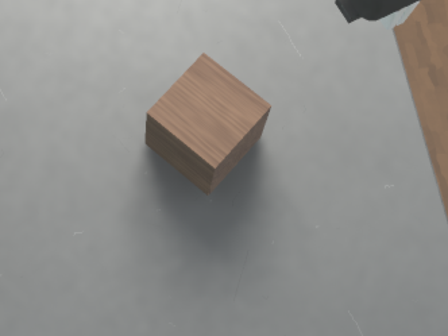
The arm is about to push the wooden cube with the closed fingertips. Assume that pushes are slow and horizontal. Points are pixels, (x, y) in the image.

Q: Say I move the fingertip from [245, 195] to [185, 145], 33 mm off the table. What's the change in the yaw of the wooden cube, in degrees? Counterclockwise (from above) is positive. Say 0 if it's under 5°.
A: -39
